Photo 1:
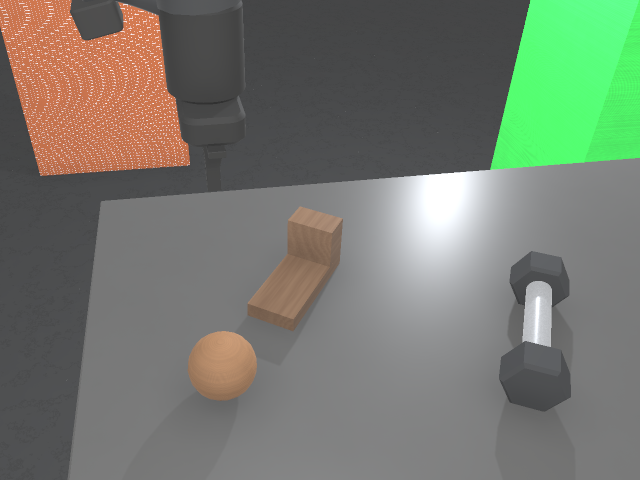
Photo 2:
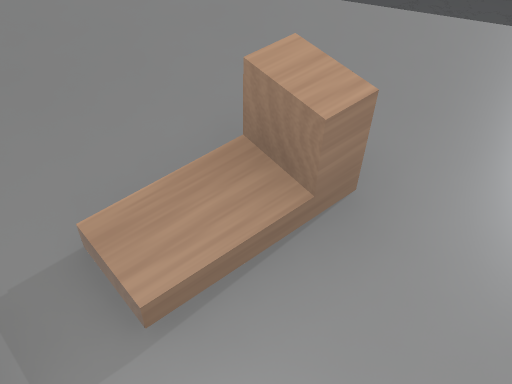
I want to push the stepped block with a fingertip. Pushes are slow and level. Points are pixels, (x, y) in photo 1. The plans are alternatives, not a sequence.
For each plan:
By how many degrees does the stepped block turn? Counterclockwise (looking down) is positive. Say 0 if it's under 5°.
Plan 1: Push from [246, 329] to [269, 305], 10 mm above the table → 0
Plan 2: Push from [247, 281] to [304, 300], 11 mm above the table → 42
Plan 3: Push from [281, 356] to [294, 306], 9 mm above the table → 0
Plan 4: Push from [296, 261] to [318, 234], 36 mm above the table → 0
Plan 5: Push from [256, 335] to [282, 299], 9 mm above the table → 0
